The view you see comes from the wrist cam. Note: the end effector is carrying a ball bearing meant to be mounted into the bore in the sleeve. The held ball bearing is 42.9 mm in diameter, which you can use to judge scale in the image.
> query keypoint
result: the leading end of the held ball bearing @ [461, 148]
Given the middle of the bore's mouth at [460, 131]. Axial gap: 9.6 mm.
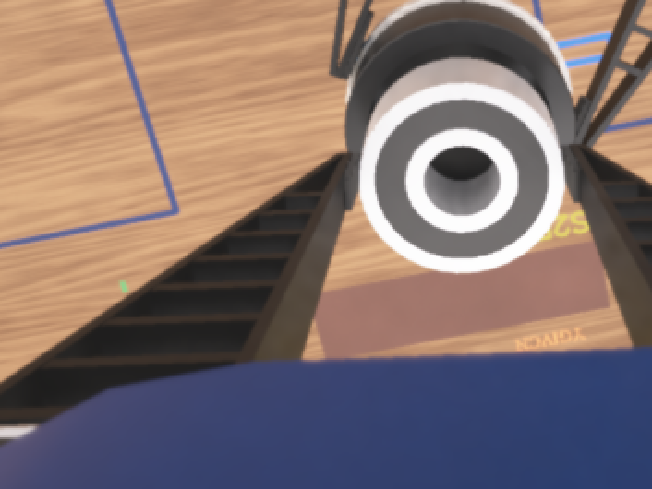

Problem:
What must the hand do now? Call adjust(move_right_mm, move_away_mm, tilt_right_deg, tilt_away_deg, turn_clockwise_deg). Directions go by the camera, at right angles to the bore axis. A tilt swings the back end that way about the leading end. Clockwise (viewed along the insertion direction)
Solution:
adjust(0.0, 0.0, 0, 0, 0)
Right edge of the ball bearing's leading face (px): [555, 144]
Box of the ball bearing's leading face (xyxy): [366, 58, 555, 232]
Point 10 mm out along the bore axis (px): [461, 148]
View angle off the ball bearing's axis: 23°
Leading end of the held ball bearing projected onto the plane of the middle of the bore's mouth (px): [460, 131]
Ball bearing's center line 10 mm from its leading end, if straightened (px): [461, 167]
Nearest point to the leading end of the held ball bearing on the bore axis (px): [461, 148]
